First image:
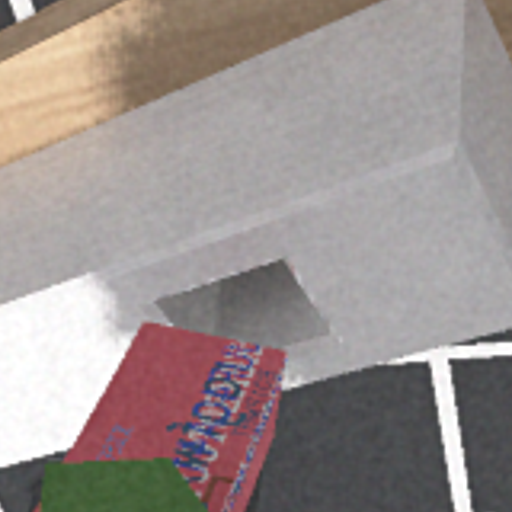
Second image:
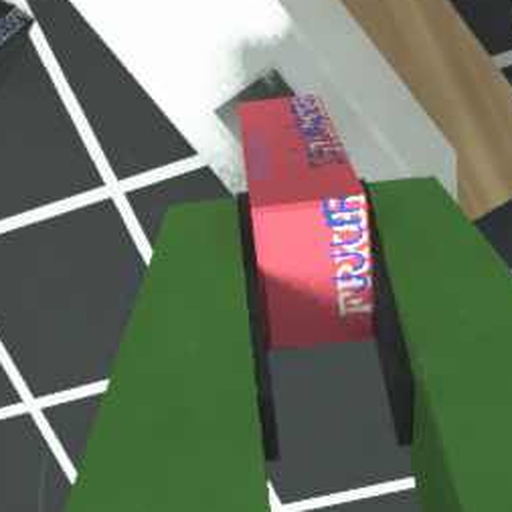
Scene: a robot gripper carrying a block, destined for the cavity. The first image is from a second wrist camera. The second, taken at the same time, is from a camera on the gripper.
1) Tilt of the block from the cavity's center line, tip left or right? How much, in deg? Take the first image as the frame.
Right, 8.6°

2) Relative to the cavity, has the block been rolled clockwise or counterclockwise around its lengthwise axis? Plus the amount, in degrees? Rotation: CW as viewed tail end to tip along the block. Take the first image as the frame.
Clockwise, 32.1°

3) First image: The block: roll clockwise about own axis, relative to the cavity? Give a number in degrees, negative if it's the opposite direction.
32.1

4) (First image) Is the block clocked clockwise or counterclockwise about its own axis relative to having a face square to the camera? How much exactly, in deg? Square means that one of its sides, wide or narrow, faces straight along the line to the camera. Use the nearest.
Counterclockwise, 15.1°

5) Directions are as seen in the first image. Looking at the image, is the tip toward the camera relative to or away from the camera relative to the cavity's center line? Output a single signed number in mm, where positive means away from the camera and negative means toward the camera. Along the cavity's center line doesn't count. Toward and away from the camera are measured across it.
-2.8

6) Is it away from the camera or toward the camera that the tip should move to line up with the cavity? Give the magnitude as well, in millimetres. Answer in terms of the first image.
Away, 2.8 mm

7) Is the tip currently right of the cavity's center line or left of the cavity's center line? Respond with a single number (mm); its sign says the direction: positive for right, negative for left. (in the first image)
-2.2

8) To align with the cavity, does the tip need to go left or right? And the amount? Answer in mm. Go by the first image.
Right, 2.2 mm

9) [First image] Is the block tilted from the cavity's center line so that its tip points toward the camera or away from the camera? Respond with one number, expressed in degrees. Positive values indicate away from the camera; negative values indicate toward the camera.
11.9

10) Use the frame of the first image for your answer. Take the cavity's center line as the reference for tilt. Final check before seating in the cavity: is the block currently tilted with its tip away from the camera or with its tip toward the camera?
It is tilted with its tip 11.9° away from the camera.
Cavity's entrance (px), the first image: (240, 324)
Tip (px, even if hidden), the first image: (210, 376)
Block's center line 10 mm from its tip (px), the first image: (184, 430)
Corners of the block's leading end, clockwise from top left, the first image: (149, 323), (282, 351), (269, 429), (143, 400)
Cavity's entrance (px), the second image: (274, 133)
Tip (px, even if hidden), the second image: (282, 150)
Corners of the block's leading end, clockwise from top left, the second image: (241, 105), (313, 97), (322, 193), (252, 201)
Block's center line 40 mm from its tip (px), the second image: (309, 251)
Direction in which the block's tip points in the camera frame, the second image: [-0.03, -0.26, 0.97]
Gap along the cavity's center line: 11.1 mm
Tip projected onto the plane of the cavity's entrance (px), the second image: (292, 119)
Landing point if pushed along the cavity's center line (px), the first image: (224, 303)

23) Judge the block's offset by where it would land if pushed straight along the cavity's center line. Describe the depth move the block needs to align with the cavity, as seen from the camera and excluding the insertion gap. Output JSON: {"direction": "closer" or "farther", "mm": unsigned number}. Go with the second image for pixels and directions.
{"direction": "farther", "mm": 3.0}

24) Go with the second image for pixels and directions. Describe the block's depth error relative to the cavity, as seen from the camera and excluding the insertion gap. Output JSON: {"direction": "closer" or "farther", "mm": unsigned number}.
{"direction": "closer", "mm": 3.0}
